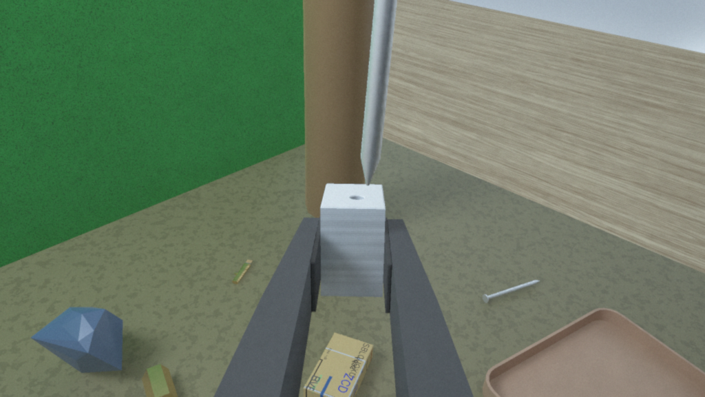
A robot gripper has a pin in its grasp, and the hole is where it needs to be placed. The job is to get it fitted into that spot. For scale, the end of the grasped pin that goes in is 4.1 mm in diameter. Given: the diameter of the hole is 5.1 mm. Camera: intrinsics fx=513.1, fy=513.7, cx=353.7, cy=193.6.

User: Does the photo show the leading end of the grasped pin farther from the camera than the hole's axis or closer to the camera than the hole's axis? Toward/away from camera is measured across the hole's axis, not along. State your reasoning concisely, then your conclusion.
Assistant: Tip at (367, 185), hole at (357, 197)
Gap along the axis ≈ 24.8 mm
Pushed straight in, it lands at (365, 291)
Its miss has a component of 89.5 px closer to the camera
Scale that way ≈ 1.26 px/mm
Offset = 89.5 / 1.26 = 71.0 mm
So: closer
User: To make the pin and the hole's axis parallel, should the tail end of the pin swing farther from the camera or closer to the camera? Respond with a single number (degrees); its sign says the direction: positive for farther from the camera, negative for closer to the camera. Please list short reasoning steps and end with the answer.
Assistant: If it were straight, the pin would be seen about 74° from end-on
It's seen about 68° from end-on
Its tail end leans 74 - 68 = 6° closer to the camera, so its tip points farther from the camera
So: 6
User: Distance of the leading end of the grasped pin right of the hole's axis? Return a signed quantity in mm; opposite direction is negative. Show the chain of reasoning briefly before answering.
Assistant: Tip at (367, 185), hole at (357, 197)
Gap along the axis ≈ 24.8 mm
Pushed straight in, it lands at (365, 291)
Its miss has a component of 9.5 px right
Scale that way ≈ 3.44 px/mm
Offset = 9.5 / 3.44 = 2.8 mm
So: 2.8
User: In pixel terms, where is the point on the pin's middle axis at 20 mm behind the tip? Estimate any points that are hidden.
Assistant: (377, 90)
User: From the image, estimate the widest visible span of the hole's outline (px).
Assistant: 14
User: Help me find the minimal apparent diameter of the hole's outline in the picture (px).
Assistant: 4
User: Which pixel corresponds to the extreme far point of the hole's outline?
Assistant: (357, 195)
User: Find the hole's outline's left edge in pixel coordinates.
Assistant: (350, 197)
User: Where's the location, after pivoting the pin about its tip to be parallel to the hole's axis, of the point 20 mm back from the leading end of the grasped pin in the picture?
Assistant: (369, 88)
